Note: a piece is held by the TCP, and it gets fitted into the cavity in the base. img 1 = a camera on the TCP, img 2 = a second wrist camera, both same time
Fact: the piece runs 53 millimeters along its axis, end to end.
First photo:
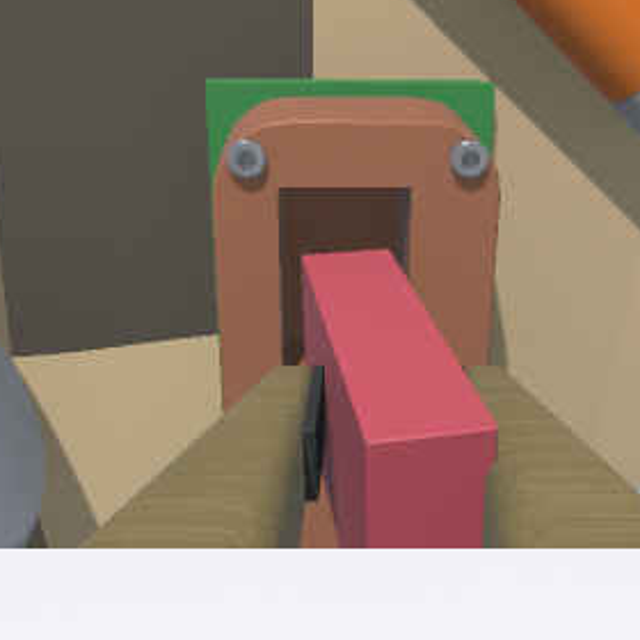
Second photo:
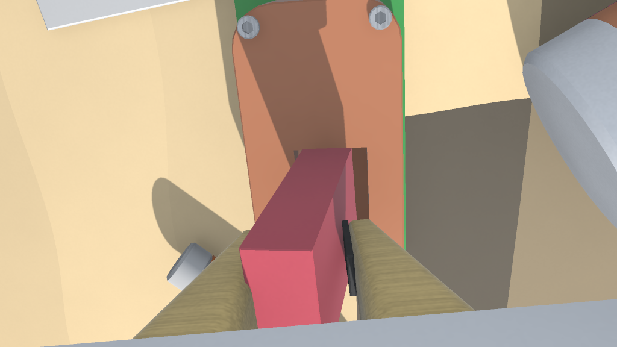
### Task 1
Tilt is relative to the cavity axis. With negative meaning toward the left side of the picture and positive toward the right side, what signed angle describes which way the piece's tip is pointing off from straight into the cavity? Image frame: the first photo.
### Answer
-7°
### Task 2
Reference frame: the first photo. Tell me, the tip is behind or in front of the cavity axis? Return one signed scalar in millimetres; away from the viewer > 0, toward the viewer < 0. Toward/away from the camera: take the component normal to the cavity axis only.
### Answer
5
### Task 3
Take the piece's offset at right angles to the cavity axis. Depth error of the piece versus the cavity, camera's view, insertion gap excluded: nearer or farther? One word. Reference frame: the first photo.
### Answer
farther
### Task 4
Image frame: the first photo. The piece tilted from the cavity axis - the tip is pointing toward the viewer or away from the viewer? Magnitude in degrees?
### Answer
1 deg toward
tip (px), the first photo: x=346, y=333
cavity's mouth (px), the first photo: x=344, y=291
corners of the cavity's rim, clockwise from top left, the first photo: x=277, y=187, x=411, y=186, x=405, y=385, x=282, y=388
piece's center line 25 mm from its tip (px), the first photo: x=377, y=412
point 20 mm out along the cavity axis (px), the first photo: x=351, y=346
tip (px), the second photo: x=331, y=194
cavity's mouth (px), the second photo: x=333, y=204
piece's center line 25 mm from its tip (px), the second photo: x=313, y=238
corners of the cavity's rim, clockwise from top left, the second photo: x=293, y=150, x=366, y=147, x=370, y=254, x=303, y=256
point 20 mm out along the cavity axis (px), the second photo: x=330, y=238
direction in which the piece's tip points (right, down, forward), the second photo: [0.21, -0.38, 0.90]
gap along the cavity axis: 4 mm
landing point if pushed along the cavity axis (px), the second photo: x=332, y=187
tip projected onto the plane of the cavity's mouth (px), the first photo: x=345, y=321
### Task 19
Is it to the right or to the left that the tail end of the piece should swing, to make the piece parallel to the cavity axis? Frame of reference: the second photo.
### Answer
right
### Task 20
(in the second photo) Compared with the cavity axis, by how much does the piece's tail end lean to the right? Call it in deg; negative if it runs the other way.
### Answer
-7
